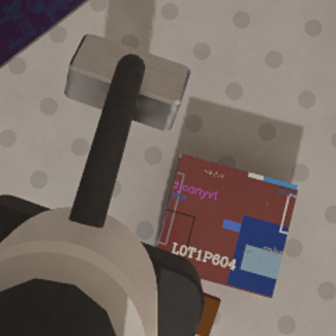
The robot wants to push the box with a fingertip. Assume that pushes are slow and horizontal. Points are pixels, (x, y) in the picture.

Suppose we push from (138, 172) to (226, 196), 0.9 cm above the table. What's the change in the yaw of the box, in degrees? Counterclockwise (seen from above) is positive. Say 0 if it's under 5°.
-24
